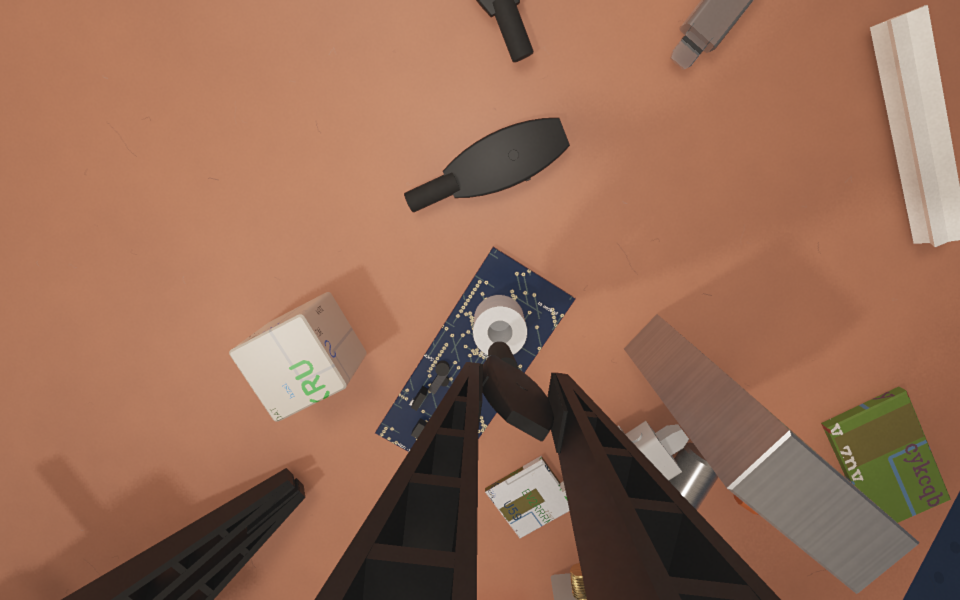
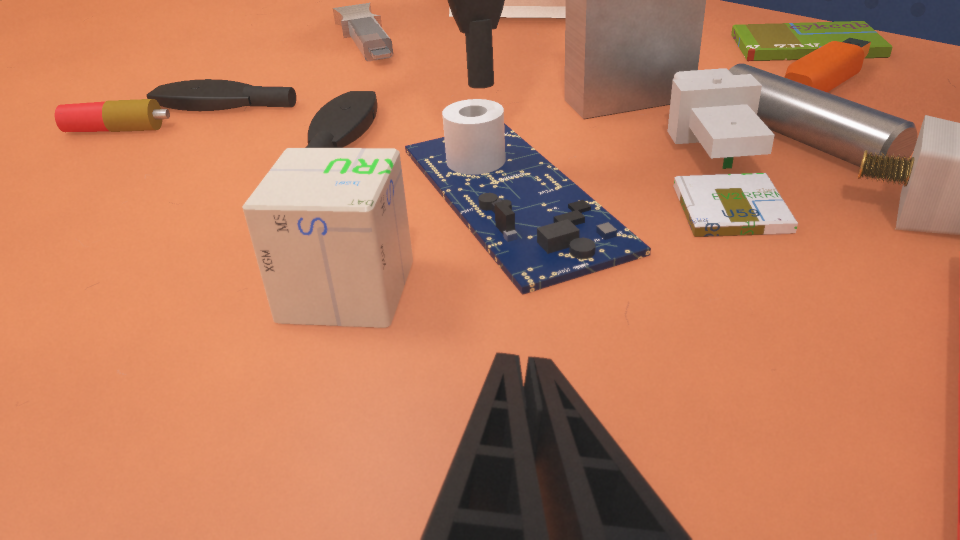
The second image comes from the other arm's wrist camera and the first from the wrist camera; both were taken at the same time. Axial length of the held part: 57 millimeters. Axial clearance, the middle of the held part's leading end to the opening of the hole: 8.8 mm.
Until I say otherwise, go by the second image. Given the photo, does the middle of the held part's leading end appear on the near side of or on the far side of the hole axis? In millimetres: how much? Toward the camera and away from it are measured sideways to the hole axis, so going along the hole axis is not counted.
Near side, 3 mm
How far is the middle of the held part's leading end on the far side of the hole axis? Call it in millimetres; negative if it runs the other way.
-3
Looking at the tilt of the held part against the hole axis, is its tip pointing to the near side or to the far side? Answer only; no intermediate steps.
Near side
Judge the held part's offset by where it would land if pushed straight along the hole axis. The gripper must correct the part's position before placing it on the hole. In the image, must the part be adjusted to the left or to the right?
To the left
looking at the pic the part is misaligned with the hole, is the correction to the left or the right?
to the left
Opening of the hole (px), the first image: (500, 332)
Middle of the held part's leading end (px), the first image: (499, 352)
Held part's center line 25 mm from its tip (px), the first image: (508, 377)
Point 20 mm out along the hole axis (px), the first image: (501, 352)
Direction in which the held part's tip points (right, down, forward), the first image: [-0.08, -0.19, 0.98]
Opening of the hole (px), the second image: (473, 111)
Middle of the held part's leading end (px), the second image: (481, 85)
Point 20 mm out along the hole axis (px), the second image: (468, 43)
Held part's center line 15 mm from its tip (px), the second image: (478, 31)
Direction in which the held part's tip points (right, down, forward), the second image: [0.06, 0.87, 0.49]
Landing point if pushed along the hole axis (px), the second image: (482, 114)
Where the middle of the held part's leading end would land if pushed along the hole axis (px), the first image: (498, 343)
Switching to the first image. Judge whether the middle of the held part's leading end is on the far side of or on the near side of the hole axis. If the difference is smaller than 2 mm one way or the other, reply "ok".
Far side
